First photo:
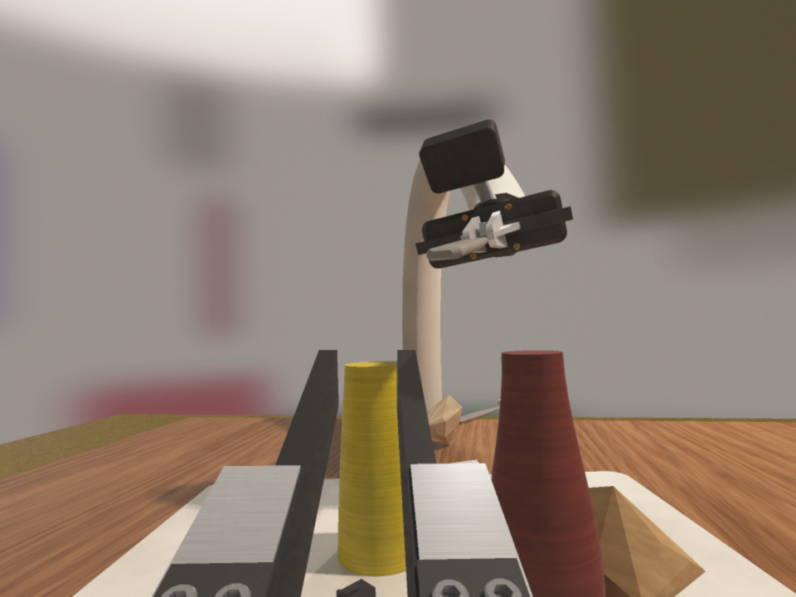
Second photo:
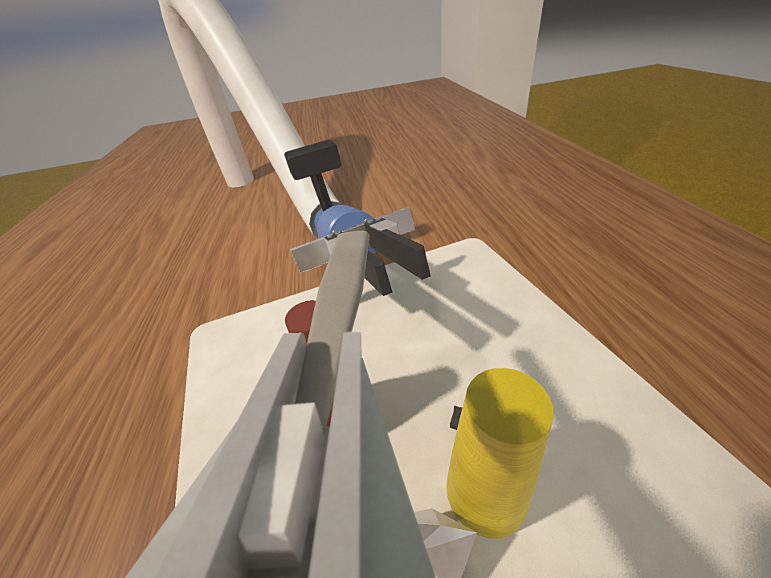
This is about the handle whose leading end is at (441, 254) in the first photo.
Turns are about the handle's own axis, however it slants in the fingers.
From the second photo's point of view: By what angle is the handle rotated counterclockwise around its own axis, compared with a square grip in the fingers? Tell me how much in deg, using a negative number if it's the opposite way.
+7
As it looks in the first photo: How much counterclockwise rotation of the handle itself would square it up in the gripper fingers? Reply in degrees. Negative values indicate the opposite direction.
+7
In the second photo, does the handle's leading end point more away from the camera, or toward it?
away
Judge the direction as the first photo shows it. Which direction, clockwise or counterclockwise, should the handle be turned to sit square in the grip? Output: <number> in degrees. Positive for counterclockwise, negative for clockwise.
+7
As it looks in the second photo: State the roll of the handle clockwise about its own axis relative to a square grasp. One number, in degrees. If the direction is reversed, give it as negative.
-7
